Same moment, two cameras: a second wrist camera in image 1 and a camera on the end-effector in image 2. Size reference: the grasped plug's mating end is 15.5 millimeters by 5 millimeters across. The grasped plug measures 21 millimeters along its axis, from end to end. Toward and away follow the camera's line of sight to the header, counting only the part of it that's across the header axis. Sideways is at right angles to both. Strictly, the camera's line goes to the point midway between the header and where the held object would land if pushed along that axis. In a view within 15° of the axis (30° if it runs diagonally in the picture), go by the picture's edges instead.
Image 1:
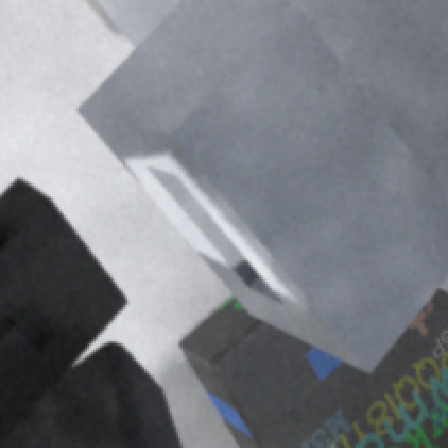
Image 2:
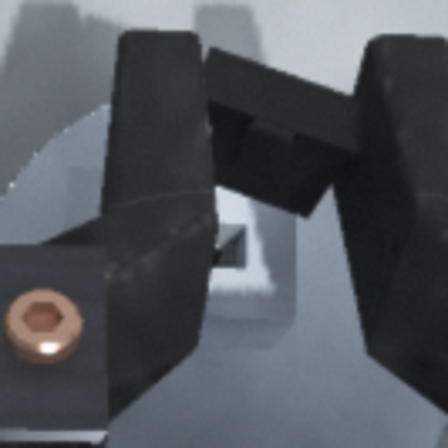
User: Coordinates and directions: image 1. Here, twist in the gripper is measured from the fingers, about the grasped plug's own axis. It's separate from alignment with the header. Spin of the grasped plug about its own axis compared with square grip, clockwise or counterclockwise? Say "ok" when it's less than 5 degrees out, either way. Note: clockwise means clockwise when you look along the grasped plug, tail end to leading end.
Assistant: clockwise

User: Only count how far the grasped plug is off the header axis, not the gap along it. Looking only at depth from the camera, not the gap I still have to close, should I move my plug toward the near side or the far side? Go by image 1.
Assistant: Toward the near side.

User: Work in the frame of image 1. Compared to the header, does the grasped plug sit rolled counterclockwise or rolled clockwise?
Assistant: clockwise

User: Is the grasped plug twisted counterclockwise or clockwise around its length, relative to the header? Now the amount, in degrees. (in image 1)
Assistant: clockwise, 17 degrees
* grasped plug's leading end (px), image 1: [75, 238]
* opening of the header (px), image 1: [214, 234]
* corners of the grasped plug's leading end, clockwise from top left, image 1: [19, 174], [51, 196], [130, 301], [97, 276]
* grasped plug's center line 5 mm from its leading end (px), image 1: [37, 279]
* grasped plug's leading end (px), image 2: [249, 177]
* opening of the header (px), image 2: [180, 242]
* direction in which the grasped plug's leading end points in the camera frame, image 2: [-0.01, 0.30, 0.95]
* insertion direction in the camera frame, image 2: [-0.01, 0.30, 0.95]
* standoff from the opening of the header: 0.87 cm
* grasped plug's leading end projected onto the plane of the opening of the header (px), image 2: [237, 203]
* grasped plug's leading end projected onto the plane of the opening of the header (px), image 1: [139, 170]

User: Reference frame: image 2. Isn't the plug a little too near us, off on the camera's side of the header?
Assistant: No

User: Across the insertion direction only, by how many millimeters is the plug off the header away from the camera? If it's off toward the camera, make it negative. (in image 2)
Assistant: +7.3 mm

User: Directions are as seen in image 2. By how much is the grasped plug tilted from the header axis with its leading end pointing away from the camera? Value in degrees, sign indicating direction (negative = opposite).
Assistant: 0
